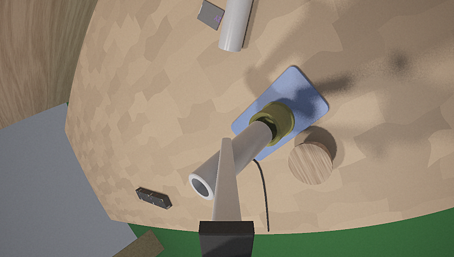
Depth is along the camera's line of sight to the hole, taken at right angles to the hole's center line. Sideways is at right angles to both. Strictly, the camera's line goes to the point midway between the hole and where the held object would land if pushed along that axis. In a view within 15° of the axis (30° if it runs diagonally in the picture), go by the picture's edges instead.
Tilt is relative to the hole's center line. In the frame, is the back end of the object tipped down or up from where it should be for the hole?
down

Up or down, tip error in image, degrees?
Up 3°

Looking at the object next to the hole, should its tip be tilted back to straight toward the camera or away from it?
Its tip should be tilted back away from the camera.

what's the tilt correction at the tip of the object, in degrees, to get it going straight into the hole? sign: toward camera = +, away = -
-9°

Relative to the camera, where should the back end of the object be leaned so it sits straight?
Toward the camera
